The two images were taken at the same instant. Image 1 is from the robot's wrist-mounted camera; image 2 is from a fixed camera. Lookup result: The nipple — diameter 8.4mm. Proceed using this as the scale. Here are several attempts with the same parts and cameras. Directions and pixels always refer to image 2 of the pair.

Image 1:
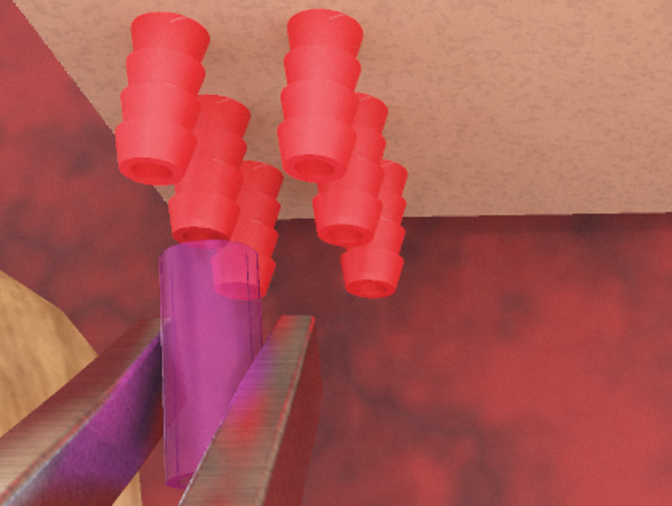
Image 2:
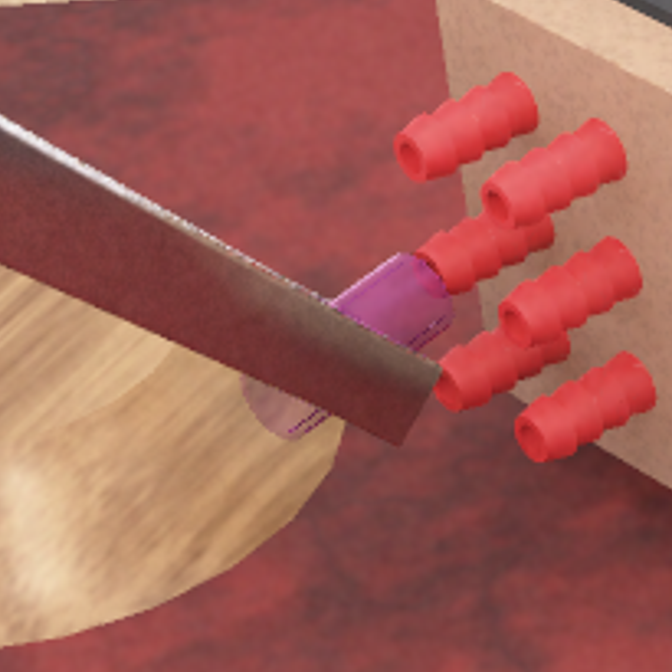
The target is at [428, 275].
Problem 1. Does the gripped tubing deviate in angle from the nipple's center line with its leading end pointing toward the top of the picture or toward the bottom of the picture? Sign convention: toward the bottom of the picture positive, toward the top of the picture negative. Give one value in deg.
-7

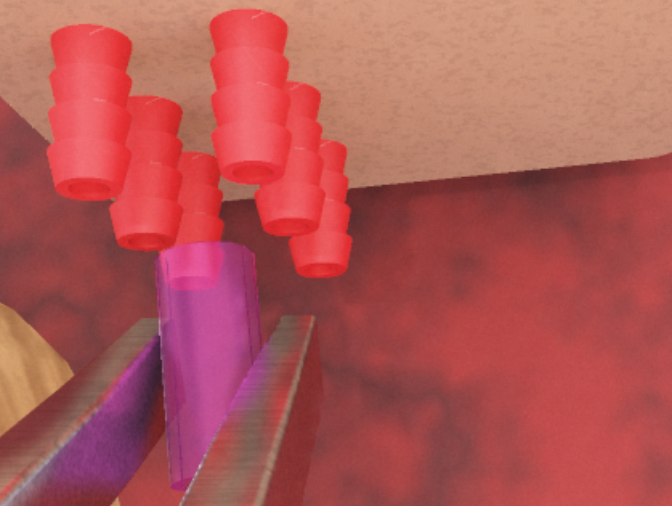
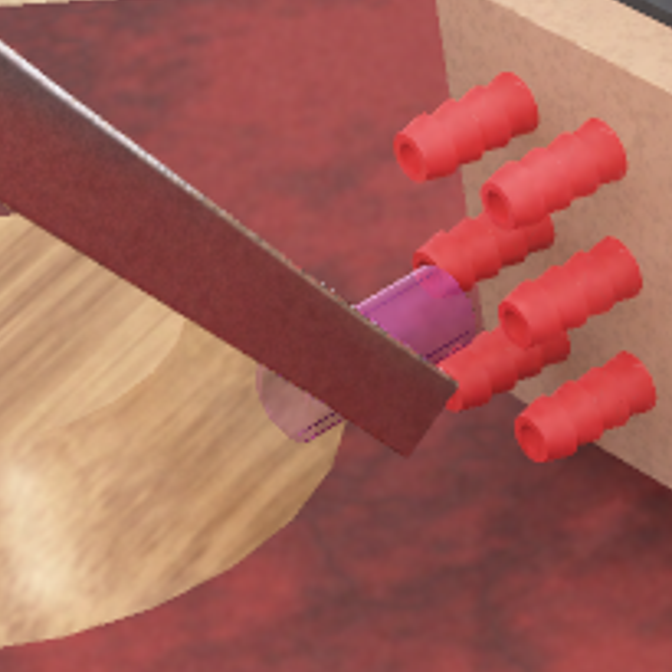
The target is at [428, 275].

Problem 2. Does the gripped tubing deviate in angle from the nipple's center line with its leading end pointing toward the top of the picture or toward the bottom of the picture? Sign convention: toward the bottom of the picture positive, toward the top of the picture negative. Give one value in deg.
-2

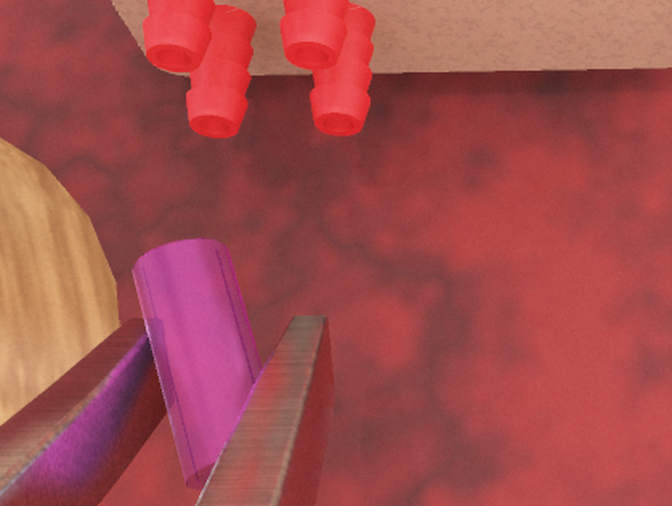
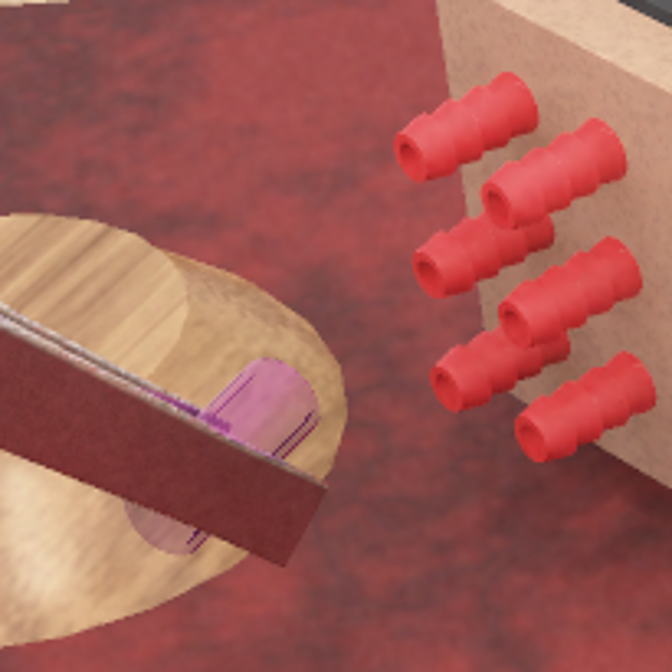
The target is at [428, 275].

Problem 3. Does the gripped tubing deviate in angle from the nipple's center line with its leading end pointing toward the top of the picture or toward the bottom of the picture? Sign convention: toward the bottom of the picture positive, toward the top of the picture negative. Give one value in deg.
-13

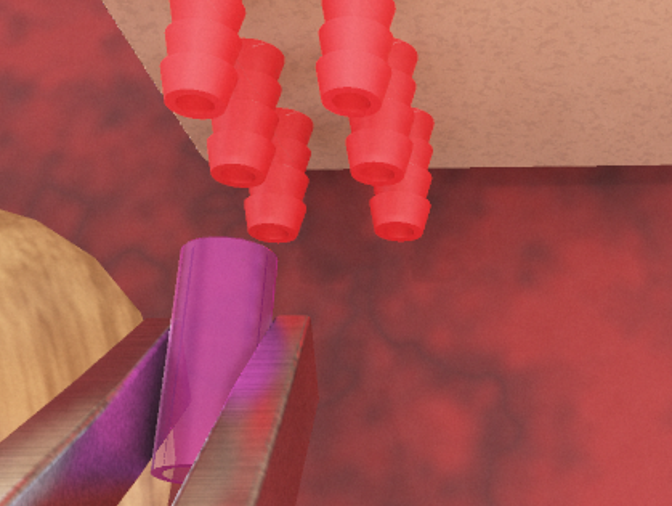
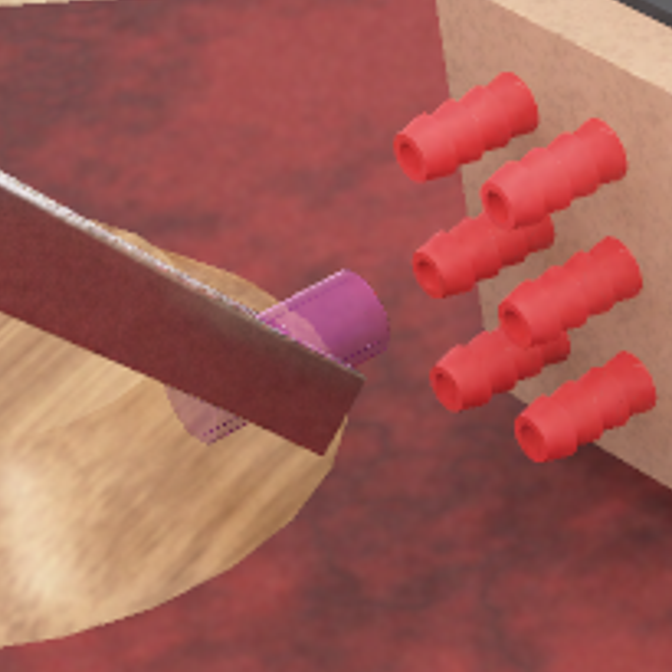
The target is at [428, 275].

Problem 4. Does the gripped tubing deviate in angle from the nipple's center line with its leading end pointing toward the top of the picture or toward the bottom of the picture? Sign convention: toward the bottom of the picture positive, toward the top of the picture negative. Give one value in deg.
0

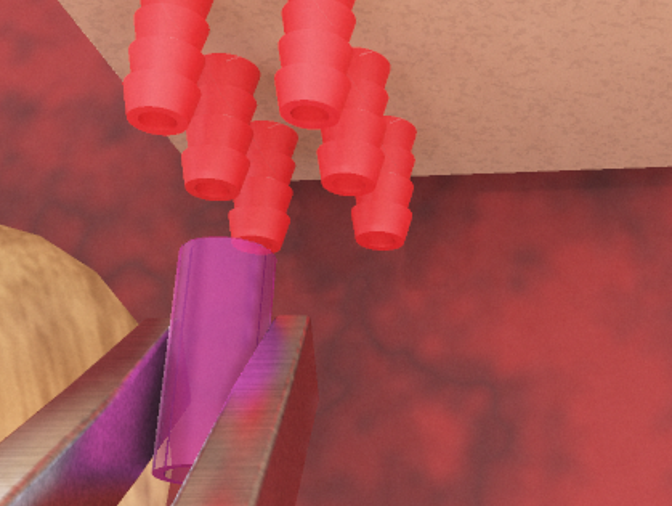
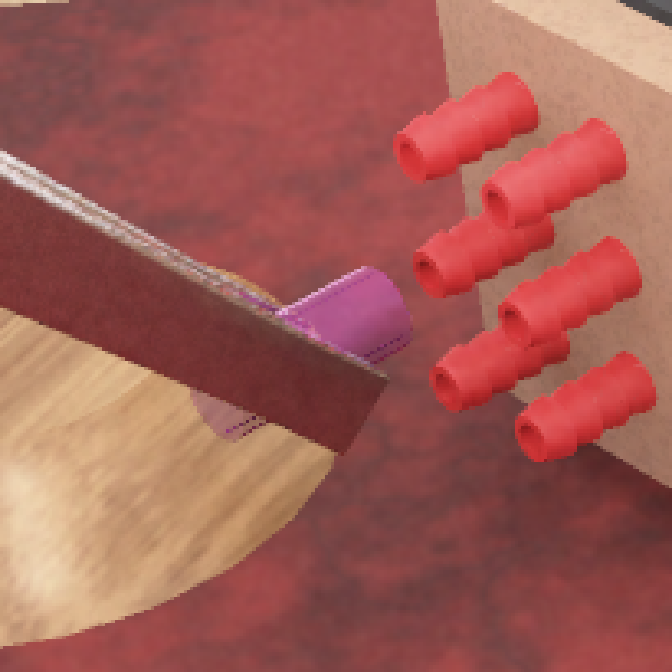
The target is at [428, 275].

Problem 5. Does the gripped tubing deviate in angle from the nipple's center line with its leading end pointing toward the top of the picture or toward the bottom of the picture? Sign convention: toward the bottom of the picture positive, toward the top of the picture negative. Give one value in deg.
0

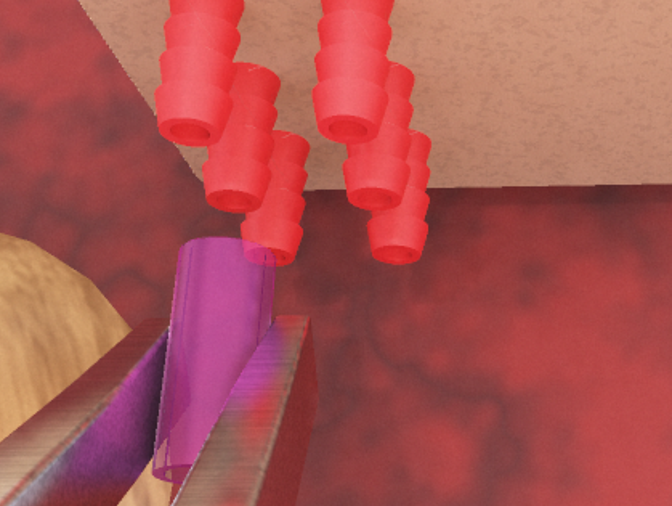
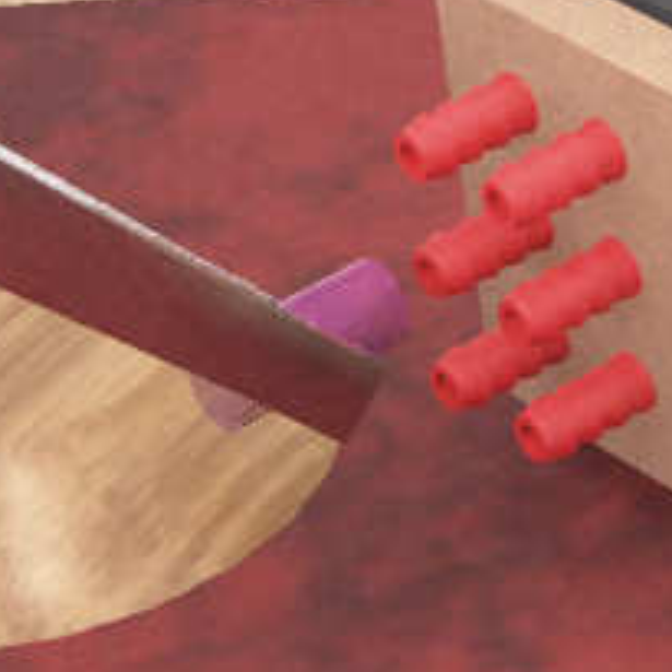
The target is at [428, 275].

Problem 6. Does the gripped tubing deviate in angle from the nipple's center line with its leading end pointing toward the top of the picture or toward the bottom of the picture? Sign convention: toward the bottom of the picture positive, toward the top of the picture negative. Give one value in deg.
0
